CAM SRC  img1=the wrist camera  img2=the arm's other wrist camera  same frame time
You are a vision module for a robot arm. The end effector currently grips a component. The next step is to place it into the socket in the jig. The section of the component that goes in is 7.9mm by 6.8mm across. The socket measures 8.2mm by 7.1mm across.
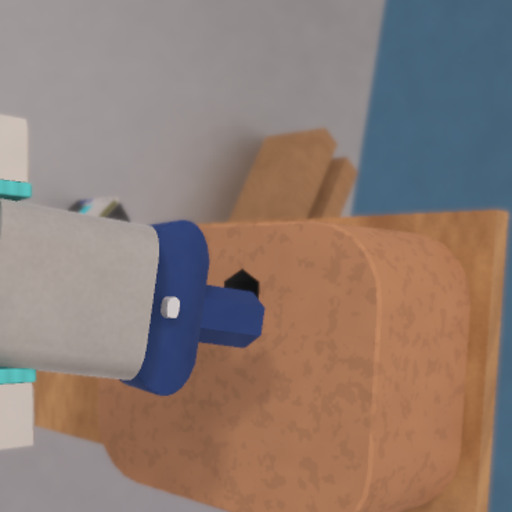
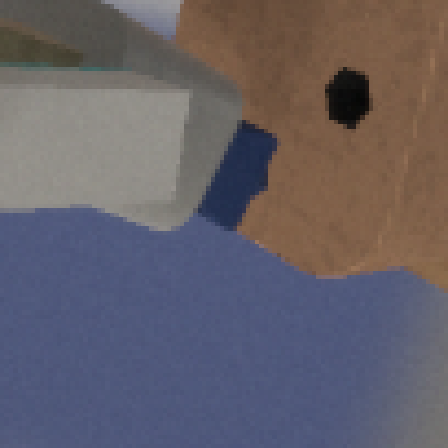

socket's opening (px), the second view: (348, 97)
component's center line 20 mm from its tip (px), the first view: (118, 301)

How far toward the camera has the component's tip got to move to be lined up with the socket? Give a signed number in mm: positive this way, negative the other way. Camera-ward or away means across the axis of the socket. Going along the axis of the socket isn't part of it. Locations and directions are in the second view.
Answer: 7.0

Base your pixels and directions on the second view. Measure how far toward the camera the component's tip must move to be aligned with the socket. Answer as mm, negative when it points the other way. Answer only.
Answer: 7.0
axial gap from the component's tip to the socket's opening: 11.6 mm
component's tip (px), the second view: (244, 175)

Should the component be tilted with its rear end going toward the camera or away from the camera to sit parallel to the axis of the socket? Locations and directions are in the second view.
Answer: away
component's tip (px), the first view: (250, 320)

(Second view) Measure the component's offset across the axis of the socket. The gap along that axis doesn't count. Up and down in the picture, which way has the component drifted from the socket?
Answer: Down

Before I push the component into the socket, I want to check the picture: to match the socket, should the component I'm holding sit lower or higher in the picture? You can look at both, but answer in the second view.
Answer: higher
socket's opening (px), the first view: (241, 294)
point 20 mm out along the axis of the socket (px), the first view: (150, 292)
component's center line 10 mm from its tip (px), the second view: (200, 154)
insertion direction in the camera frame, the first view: [0.77, -0.02, 0.64]
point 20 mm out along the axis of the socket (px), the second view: (235, 93)
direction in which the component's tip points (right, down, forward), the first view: [0.93, 0.12, 0.35]

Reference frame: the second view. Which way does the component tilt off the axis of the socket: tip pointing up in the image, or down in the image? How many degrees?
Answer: down, 16.0°
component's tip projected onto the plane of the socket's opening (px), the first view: (300, 319)
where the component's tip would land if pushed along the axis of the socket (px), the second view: (307, 172)

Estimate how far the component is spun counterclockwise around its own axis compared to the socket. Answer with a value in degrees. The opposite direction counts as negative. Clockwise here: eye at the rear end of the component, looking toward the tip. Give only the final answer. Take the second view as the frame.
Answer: -0.7

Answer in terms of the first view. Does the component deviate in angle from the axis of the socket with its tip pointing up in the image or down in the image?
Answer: down

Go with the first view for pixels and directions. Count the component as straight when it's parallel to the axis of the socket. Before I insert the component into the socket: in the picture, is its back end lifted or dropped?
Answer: Lifted

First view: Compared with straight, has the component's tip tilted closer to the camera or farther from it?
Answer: Closer to the camera.
